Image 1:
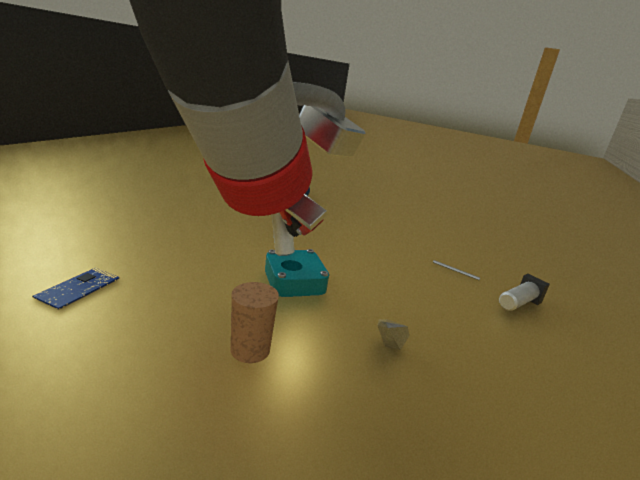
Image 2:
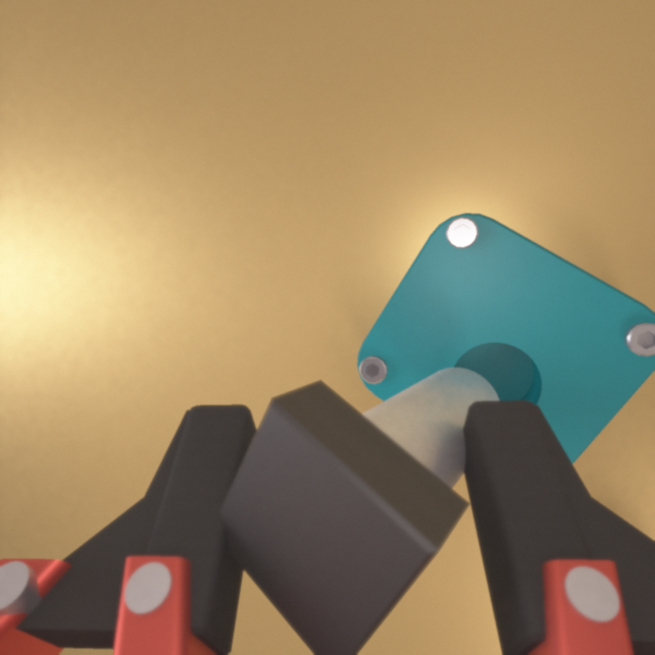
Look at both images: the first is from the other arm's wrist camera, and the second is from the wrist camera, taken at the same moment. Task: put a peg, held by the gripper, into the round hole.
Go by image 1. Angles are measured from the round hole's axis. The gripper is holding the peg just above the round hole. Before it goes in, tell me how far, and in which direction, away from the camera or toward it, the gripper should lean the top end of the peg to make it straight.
12 degrees, toward the camera
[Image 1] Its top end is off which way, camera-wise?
Away from the camera.
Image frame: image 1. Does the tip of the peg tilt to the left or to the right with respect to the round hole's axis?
Right
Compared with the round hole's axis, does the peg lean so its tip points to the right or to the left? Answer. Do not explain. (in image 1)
Right
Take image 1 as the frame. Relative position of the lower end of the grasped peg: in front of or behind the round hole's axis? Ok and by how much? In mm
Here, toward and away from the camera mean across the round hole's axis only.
3 mm behind
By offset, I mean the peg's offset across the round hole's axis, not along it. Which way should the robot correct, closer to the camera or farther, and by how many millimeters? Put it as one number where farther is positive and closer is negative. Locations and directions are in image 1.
-3 mm
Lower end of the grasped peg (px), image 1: [285, 254]
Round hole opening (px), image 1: [291, 265]
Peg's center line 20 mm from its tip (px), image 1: [282, 230]
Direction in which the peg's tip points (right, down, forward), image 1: [0.07, 0.98, 0.20]
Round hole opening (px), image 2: [494, 384]
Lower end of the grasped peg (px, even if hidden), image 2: [461, 405]
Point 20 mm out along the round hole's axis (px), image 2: [502, 415]
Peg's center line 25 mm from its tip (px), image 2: [411, 447]
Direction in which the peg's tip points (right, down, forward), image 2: [0.56, -0.11, 0.82]
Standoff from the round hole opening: 8 mm
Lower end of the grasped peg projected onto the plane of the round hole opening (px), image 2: [461, 393]
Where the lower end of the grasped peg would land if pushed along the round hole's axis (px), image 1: [284, 263]
